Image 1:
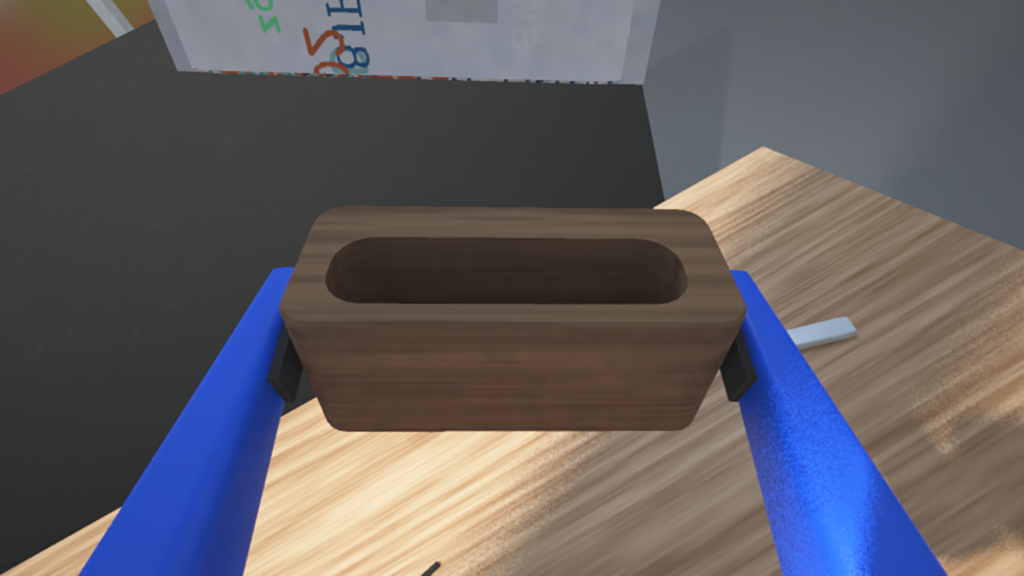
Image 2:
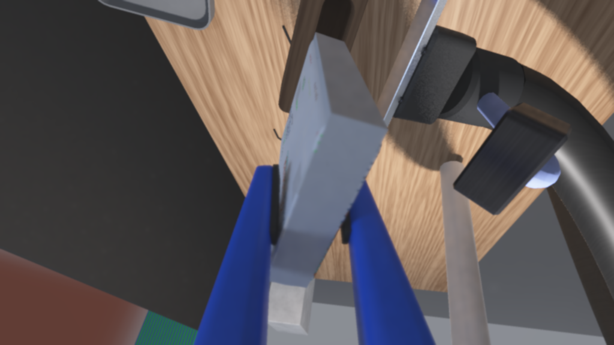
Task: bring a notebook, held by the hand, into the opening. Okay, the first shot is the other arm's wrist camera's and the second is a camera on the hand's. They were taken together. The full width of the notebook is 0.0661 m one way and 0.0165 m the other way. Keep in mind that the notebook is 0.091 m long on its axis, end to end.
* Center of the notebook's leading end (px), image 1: [415, 57]
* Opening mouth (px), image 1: [508, 268]
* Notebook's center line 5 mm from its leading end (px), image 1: [411, 21]
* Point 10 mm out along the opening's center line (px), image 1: [509, 227]
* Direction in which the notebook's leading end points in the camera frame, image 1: [-0.02, 0.71, 0.70]
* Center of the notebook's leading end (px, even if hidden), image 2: [309, 100]
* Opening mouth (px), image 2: [324, 58]
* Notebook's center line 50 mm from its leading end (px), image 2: [311, 148]
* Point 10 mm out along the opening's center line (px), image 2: [325, 62]
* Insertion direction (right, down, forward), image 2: [-0.02, -0.58, 0.81]
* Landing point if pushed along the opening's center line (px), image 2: [307, 78]
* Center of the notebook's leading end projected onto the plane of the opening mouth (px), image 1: [435, 247]
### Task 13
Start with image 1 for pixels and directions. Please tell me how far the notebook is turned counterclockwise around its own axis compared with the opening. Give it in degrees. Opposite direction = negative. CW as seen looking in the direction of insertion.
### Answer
-2
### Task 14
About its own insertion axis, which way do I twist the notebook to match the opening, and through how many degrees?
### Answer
Counterclockwise, through 2 degrees.
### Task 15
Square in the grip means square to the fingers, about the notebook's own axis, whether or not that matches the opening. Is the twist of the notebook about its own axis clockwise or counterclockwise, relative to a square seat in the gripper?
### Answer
Clockwise
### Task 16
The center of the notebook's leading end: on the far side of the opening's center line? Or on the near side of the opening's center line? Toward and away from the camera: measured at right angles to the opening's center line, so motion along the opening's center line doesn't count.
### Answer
Far side
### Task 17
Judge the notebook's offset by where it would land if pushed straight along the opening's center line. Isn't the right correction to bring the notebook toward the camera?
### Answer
Yes
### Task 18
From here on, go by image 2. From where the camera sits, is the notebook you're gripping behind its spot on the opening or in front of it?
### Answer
Behind
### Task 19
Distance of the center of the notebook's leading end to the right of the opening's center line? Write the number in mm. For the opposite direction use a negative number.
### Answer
-12
